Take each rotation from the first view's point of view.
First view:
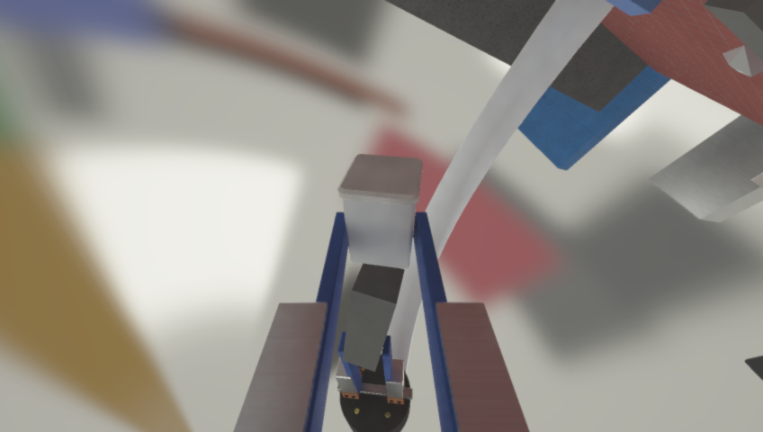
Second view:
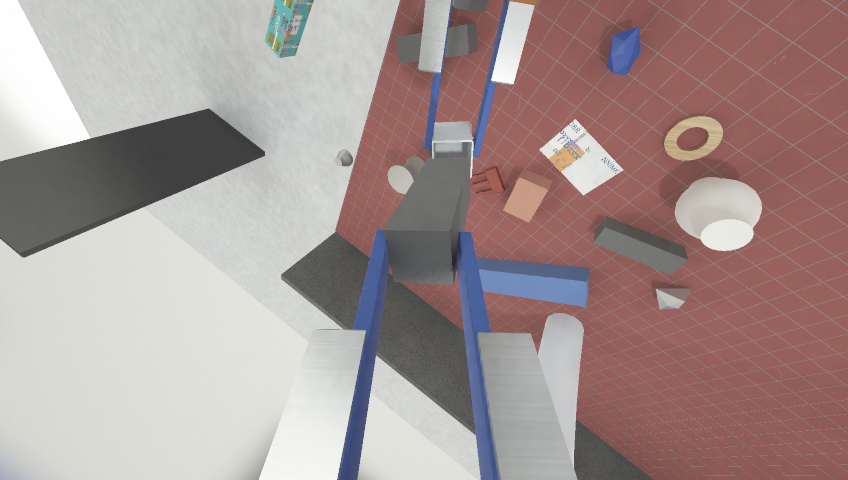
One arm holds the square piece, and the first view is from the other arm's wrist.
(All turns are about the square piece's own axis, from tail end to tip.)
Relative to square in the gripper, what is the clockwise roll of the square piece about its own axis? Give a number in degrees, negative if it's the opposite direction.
+7
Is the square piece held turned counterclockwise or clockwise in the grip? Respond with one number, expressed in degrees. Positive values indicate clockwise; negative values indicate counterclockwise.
+7
